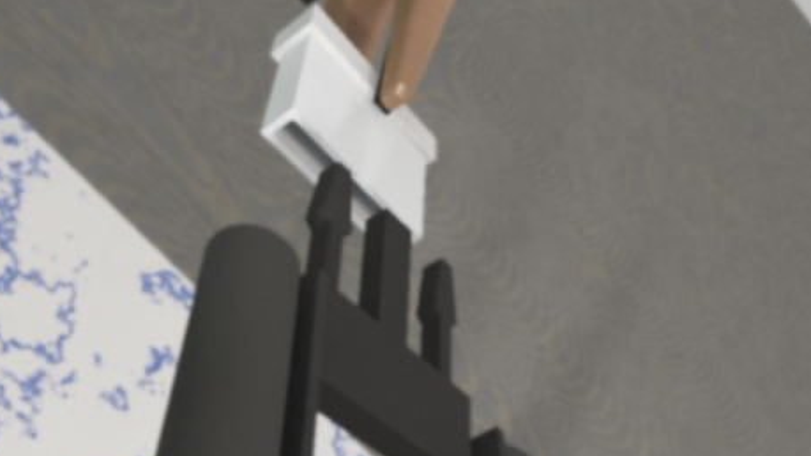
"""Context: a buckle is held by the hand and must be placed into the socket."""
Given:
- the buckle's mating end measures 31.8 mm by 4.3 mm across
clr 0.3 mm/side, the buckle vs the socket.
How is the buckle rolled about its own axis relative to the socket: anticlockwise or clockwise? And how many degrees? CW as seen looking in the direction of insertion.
0°
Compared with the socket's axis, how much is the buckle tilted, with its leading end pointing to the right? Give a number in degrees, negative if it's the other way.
-1
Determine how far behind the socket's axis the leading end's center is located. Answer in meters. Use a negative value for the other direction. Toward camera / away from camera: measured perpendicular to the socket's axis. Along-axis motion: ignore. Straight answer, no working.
-0.0088
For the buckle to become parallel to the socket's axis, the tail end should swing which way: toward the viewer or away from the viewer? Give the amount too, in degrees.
toward, 4°
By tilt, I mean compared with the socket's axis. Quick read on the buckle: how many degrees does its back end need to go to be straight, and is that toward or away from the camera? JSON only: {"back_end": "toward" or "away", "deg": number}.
{"back_end": "toward", "deg": 4}
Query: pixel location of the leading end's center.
(389, 223)
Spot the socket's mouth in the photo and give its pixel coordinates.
(345, 187)
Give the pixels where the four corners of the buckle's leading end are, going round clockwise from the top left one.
(317, 173), (338, 160), (453, 267), (432, 278)
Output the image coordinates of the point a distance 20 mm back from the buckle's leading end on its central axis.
(382, 318)
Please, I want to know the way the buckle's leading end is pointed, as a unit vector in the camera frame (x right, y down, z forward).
[0.04, -0.79, 0.62]
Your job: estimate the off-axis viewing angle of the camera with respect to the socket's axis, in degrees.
37°
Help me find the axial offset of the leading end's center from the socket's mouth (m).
0.0194 m
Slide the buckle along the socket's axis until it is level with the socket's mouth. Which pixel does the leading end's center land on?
(395, 153)
